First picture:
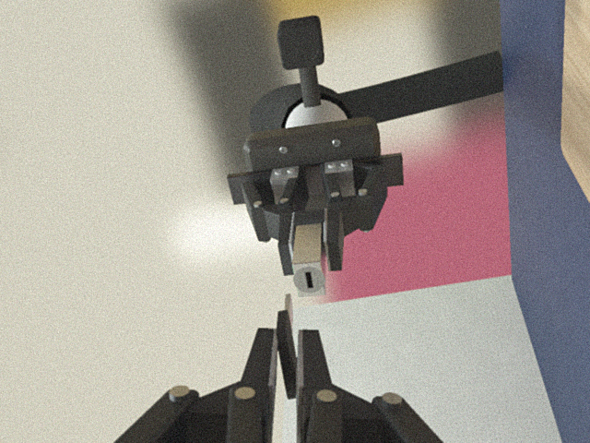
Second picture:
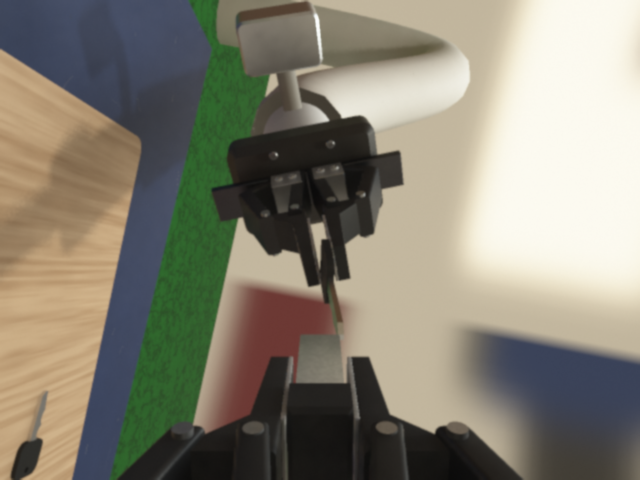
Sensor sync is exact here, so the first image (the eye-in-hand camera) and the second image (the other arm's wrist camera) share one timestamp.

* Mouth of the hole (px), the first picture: [309, 280]
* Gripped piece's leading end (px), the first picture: [289, 300]
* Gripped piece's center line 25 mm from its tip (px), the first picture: [288, 326]
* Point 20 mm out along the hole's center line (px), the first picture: [307, 309]
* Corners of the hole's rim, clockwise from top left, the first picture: [304, 272], [310, 271], [313, 287], [307, 288]
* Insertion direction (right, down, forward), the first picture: [0.06, -0.49, 0.87]
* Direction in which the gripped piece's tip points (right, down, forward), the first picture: [0.00, -0.21, 0.98]
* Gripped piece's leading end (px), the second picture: [340, 337]
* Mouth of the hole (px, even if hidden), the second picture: [319, 361]
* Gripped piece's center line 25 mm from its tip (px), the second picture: [332, 297]
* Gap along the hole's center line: 16 mm
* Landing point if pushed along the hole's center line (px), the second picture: [342, 356]
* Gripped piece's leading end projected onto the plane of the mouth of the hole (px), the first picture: [292, 278]
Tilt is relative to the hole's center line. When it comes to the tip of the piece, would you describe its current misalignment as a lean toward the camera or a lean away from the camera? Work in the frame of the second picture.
Away
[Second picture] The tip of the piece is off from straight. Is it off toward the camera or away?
away
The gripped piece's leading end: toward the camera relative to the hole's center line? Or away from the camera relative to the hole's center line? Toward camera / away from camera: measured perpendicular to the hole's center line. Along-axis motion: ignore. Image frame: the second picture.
Toward
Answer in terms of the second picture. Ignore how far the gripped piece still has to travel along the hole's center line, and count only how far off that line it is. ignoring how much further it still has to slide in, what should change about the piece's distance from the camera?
make it farther
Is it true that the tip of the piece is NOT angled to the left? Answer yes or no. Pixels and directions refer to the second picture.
yes
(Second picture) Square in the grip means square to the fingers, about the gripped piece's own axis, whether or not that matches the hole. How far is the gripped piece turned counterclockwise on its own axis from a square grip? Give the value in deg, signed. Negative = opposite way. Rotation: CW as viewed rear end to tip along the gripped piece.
11.4
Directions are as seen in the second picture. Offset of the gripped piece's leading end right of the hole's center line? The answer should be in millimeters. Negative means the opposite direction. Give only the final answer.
8
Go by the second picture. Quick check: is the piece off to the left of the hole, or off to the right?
It's off to the right.
